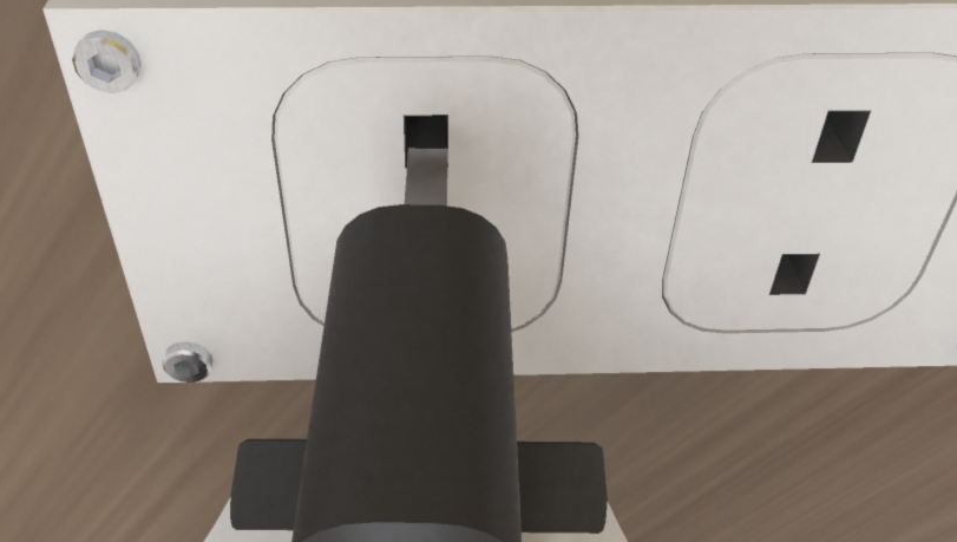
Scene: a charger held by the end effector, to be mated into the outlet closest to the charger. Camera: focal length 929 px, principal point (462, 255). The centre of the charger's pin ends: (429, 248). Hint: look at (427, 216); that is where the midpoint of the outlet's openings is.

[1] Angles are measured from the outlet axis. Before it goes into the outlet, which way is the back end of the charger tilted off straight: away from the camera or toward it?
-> The back end is tilted 2° away from the camera.
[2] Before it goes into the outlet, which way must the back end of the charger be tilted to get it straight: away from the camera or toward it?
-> The back end must be tilted 2° toward the camera.
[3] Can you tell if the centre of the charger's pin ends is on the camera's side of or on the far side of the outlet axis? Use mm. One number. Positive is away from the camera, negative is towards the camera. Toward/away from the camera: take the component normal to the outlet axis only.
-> -5
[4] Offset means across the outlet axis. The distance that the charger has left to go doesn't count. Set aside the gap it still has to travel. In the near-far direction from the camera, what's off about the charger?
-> It's too near the camera.
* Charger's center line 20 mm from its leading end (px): (423, 391)
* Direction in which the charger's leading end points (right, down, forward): [0.00, -0.68, 0.73]
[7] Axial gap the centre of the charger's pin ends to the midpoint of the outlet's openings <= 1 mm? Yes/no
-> No
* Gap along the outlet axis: 12 mm
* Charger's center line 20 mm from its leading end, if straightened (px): (432, 386)
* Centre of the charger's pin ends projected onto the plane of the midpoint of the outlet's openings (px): (428, 185)
